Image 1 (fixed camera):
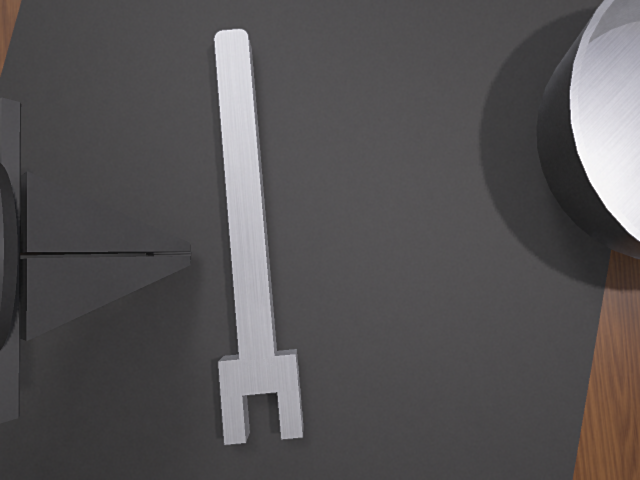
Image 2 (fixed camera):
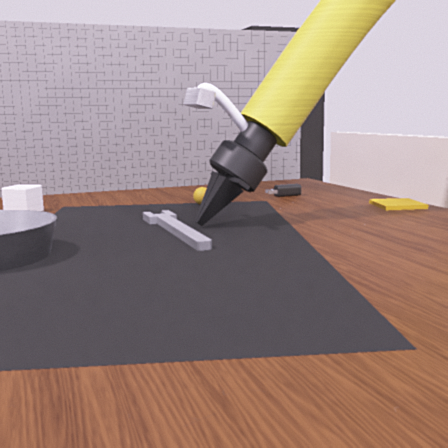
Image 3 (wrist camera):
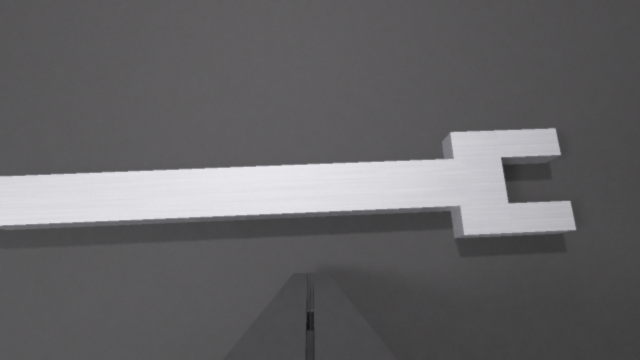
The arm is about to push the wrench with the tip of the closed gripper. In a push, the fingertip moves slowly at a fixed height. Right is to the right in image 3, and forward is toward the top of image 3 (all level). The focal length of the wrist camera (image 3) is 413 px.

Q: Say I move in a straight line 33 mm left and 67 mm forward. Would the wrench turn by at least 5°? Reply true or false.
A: true
